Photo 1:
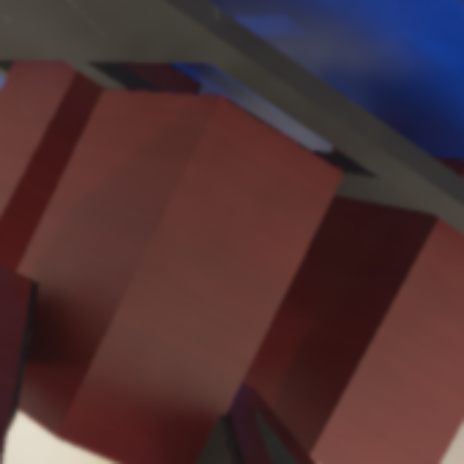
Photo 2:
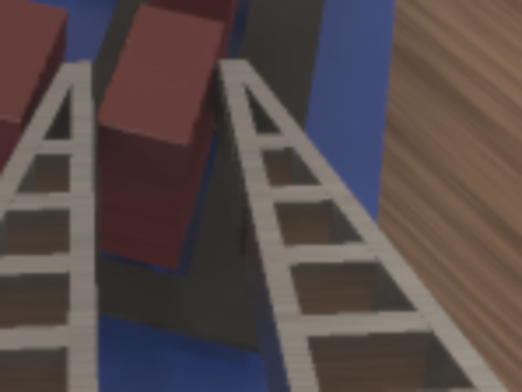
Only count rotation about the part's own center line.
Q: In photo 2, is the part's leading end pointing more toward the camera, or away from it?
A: Away
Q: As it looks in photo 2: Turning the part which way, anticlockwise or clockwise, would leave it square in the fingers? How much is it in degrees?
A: 18° anticlockwise
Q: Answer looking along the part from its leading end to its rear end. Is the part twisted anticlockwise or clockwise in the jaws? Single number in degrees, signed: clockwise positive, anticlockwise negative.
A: -18
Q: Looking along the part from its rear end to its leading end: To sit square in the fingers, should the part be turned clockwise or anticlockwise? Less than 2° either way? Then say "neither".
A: Anticlockwise
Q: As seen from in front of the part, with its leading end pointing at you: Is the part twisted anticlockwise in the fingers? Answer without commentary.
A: Yes
